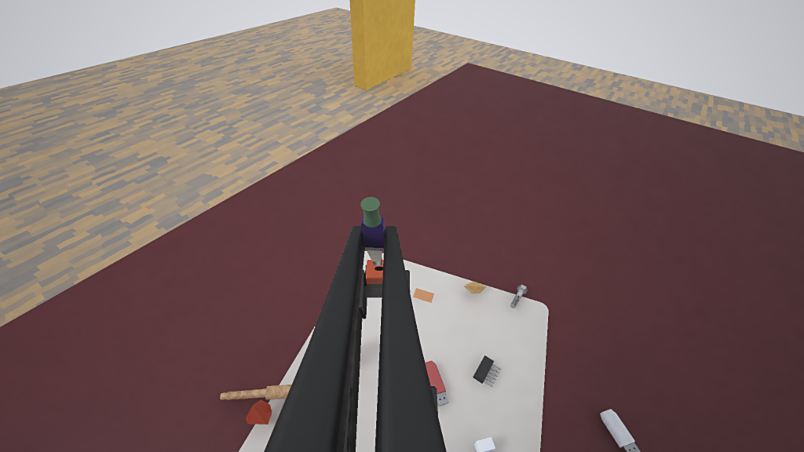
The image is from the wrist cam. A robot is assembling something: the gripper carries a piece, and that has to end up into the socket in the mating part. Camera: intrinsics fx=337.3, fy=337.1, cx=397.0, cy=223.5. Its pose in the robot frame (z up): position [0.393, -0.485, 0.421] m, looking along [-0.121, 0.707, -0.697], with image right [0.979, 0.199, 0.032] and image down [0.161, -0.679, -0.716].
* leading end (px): [377, 263]
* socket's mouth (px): [379, 268]
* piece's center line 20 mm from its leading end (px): [375, 242]
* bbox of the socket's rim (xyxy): [374, 266, 384, 270]
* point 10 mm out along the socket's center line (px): [378, 259]
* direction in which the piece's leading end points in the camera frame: [0.01, 0.59, 0.81]
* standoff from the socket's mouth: 11 mm
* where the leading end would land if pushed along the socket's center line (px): [378, 273]
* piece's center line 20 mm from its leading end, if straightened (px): [375, 242]
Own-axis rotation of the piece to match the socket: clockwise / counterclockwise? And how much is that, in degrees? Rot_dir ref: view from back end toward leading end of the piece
Unclear from this view: probably between 11° clockwise and 17° counterclockwise. A closer look or another angle would help.
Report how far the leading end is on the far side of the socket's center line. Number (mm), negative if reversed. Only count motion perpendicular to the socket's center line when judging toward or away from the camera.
-3
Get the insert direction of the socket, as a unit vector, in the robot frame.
[0.00, 0.18, -0.98]
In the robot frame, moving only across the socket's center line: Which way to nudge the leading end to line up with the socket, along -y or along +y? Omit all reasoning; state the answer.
+y
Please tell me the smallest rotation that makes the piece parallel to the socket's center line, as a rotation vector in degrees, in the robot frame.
[0, 1, 0]
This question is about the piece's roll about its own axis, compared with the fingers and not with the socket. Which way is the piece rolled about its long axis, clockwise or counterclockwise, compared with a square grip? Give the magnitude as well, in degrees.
Unclear from this view: somewhere between 19° clockwise and 9° counterclockwise. I'd look again from closer, or from another side.
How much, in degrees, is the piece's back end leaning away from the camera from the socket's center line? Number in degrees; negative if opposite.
1
